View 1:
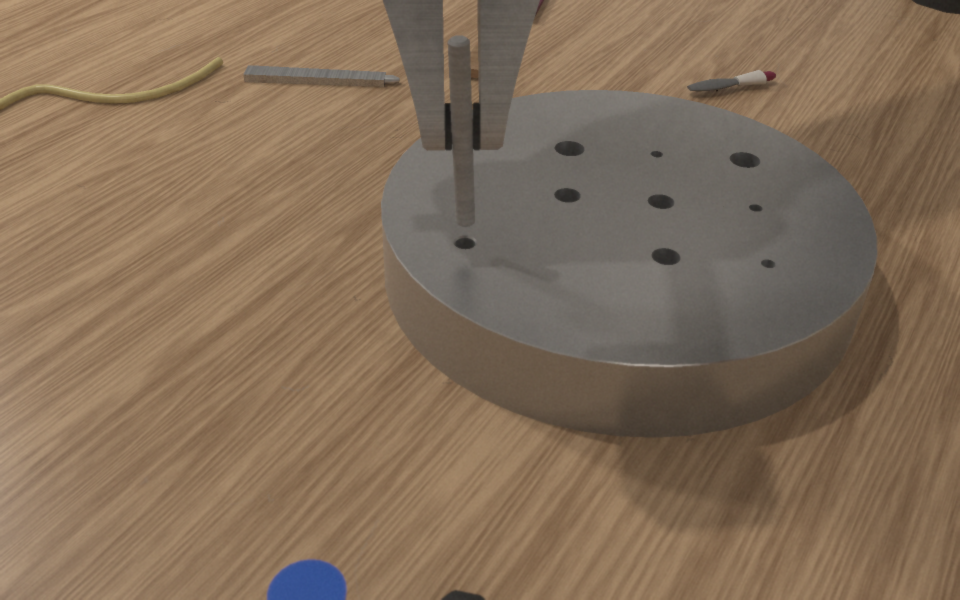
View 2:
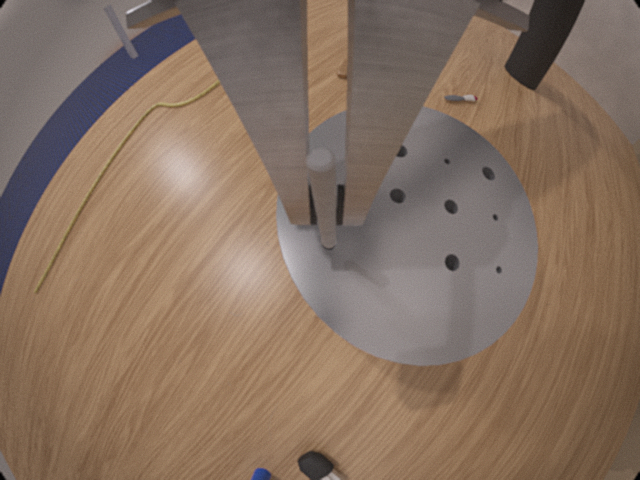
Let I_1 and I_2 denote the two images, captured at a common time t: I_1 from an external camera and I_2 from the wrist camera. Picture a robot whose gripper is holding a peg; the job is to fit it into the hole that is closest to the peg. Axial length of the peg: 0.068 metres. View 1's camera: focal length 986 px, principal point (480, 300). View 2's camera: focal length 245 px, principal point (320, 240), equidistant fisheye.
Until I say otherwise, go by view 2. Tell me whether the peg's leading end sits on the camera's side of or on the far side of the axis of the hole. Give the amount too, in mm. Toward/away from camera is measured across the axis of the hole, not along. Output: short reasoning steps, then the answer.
View 2: tip at (329, 242), hole at (329, 242)
View 1: tip at (465, 222), hole at (465, 242)
Let g be the gap along the axis, d the offset away from view 2's camera, and s the offset to the right in view 2
s ≈ 0.0 mm
In view 2 it looks 0.4 mm out along the axis: 0.31 g + 0.95 d = 0.4
In view 1 it looks 6.6 mm out along the axis: 0.81 g + 0.58 d + 0.01 s = 6.6
Solving: g = 10.2 mm, d = -2.9 mm
=> Camera's side, 2.9 mm

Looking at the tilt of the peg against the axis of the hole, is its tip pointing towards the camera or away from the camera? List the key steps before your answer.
Tip at (329, 242)
50 mm back along its center line: (324, 193)
If it were straight, that would be at (331, 188)
The difference has a component of 4.7 px towards the camera
At about 2.98 px/mm, that's 4.7 / 2.98 = 1.6 mm
Its tail end leans asin(1.6 / 50) = 2° that way, so its tip points away from the camera
=> Away

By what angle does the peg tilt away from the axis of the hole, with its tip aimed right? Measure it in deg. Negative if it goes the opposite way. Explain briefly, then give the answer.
Tip at (329, 242)
50 mm back along its center line: (324, 193)
If it were straight, that would be at (331, 188)
The difference has a component of 7.1 px left
At about 3.47 px/mm, that's 7.1 / 3.47 = 2.0 mm
Its tail end leans asin(2.0 / 50) = 2° that way, so its tip points right
=> 2
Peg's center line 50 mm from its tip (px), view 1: (460, 91)
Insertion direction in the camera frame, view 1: [-0.02, 0.78, 0.63]
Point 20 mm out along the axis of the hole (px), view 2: (329, 229)
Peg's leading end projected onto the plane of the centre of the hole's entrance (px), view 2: (328, 248)
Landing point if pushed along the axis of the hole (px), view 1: (465, 246)
